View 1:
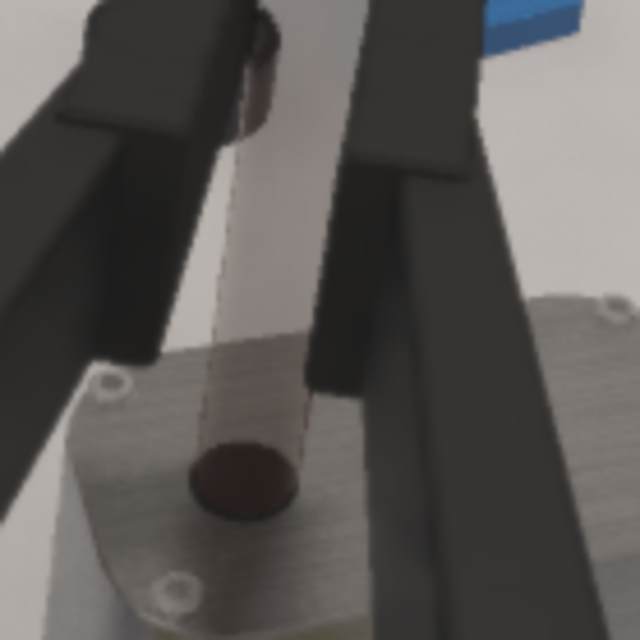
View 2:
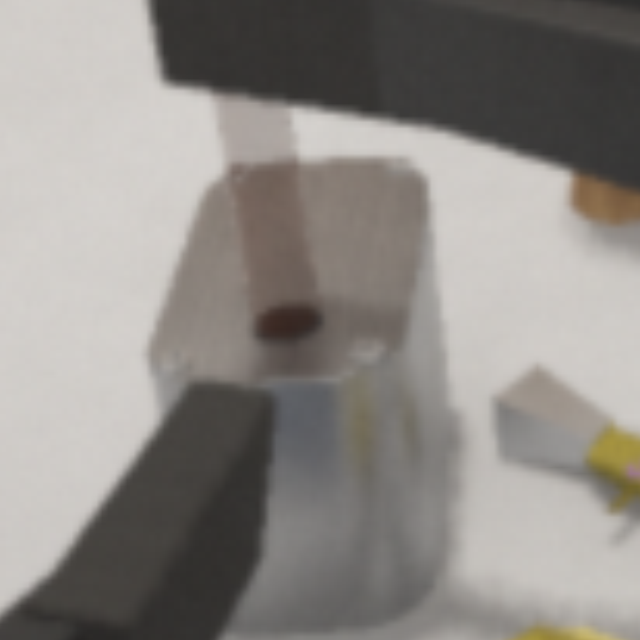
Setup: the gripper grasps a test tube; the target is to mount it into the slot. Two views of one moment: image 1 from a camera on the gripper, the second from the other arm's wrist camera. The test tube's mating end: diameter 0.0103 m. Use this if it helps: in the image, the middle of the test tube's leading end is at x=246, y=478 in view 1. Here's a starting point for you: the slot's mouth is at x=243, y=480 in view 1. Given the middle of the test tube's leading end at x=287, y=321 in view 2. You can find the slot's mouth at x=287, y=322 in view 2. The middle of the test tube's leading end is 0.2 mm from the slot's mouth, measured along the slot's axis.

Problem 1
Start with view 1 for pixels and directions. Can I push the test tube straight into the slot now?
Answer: Yes. It's lined up and straight, so push it straight in.
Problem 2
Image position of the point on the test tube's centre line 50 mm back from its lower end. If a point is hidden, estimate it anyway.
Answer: x=310, y=32
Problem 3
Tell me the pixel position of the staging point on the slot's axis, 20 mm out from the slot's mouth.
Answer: x=269, y=311
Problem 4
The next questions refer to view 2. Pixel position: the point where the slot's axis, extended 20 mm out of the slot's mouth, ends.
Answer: x=269, y=207
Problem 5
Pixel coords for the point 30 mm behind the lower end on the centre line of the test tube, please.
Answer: x=258, y=144
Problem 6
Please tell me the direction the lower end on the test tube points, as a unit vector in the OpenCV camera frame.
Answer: [0.01, 0.87, 0.49]
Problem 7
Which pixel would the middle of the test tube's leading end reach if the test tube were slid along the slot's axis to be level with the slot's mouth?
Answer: x=287, y=322
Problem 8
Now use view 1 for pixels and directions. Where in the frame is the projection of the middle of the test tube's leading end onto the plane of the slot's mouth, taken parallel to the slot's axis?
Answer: x=246, y=480
